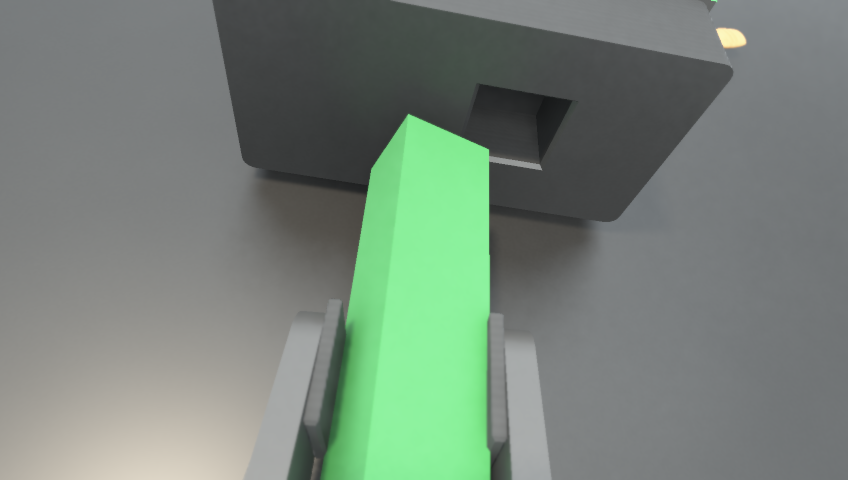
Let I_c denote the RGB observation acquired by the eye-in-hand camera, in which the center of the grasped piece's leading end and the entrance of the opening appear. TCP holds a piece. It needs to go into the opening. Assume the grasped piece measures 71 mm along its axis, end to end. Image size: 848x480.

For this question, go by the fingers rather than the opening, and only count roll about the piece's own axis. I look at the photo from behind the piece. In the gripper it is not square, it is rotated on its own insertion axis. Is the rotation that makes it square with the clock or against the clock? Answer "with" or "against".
against
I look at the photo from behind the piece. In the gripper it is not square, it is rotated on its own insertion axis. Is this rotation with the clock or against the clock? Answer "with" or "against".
with
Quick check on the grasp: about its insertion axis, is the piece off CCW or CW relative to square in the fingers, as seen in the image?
CW
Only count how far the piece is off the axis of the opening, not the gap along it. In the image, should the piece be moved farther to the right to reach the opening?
Yes
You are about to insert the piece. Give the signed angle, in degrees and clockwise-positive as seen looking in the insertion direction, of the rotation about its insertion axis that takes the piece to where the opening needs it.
-18°
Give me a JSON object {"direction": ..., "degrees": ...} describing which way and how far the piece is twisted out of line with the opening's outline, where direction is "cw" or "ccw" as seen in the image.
{"direction": "cw", "degrees": 18}
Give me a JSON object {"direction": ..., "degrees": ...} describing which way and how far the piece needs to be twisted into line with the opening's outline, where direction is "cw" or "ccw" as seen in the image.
{"direction": "ccw", "degrees": 18}
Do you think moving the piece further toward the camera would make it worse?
No
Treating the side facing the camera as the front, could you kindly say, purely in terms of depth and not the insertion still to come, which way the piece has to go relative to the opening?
Toward the front
